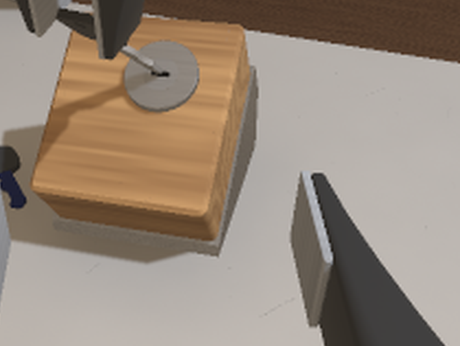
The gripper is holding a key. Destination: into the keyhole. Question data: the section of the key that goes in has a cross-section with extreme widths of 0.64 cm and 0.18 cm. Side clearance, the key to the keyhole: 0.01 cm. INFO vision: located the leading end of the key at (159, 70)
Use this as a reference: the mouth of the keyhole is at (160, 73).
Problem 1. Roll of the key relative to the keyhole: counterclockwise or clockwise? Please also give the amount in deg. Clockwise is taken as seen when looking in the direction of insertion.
Can't tell exactly from this view: probably between 37 degrees clockwise and 5 degrees clockwise. I'd look again from closer, or from another side.

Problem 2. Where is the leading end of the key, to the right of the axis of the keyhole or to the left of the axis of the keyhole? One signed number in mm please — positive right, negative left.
0.0
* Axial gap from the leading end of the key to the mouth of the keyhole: 2.0 mm
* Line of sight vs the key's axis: 37 degrees
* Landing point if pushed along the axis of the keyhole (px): (160, 73)

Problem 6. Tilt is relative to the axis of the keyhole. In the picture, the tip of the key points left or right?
right

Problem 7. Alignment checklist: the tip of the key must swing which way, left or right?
left
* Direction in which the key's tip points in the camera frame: [0.52, 0.14, 0.84]
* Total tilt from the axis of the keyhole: 21 degrees
